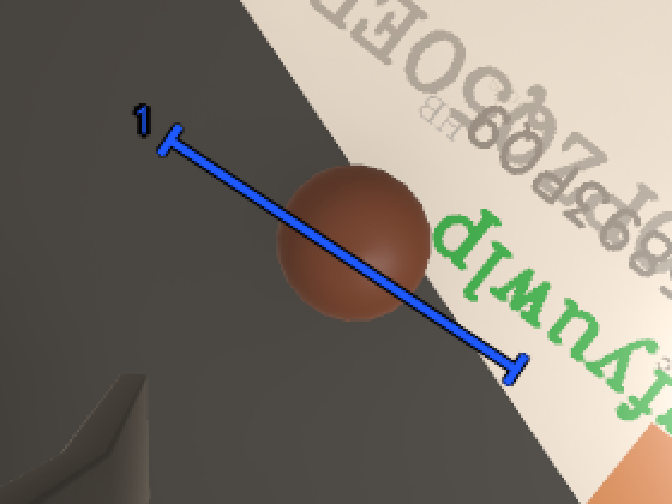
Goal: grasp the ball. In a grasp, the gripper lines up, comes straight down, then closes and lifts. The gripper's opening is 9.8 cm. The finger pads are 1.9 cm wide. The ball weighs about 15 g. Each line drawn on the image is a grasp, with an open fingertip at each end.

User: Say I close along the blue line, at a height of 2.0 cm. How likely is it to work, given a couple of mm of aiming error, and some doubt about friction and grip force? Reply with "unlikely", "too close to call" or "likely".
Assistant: likely
